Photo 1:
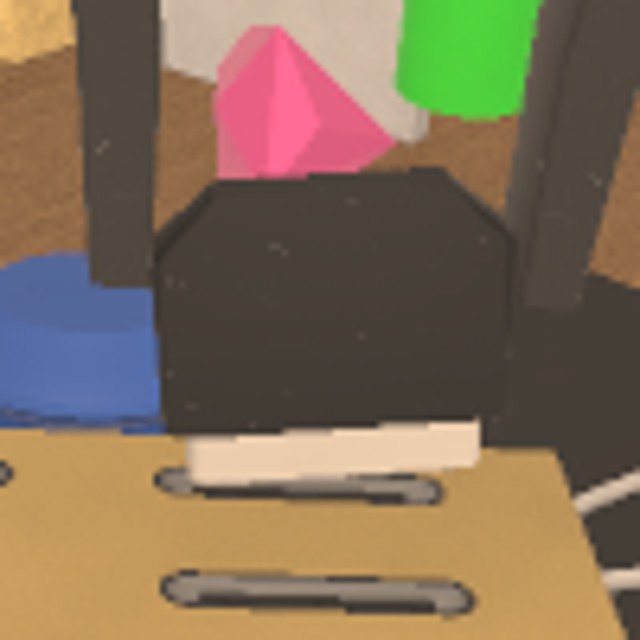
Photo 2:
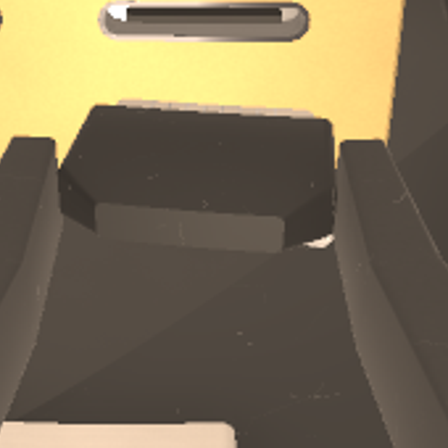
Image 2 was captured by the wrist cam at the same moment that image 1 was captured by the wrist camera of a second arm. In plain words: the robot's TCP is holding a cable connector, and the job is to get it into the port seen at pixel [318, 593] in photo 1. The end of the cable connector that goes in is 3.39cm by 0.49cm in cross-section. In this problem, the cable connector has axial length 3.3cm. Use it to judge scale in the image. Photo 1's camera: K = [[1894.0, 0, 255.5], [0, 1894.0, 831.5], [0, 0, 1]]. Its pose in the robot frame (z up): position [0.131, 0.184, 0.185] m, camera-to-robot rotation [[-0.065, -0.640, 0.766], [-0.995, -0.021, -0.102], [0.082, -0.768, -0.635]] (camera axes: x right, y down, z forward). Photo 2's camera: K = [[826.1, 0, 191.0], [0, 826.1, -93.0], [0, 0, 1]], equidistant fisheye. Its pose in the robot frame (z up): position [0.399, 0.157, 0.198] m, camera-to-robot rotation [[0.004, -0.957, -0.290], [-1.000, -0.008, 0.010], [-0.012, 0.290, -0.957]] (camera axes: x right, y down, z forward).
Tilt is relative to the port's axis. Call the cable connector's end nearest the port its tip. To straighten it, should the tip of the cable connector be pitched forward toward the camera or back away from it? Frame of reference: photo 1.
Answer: The tip should be pitched back away from the camera.

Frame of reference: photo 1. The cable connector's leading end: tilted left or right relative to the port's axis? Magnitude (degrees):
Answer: 7° right

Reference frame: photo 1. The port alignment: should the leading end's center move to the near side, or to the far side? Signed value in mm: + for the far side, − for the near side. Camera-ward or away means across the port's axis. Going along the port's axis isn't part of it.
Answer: -12

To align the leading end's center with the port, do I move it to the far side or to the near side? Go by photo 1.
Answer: near side
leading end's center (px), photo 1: (334, 468)
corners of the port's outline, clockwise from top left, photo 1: (169, 575), (461, 585), (468, 611), (170, 601)
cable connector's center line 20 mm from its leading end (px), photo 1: (331, 301)
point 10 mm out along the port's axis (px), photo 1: (328, 517)
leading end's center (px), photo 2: (214, 116)
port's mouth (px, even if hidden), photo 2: (202, 142)
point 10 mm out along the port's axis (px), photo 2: (202, 173)
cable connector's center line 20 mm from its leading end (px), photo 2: (200, 178)
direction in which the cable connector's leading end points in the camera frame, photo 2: [0.13, -0.22, 0.97]
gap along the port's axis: 10 mm
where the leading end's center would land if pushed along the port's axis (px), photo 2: (213, 88)
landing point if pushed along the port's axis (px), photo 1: (325, 541)

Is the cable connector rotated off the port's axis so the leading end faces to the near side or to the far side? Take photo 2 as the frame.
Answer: far side

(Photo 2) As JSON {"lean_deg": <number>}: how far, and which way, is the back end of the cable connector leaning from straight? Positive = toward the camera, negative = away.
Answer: {"lean_deg": 4}
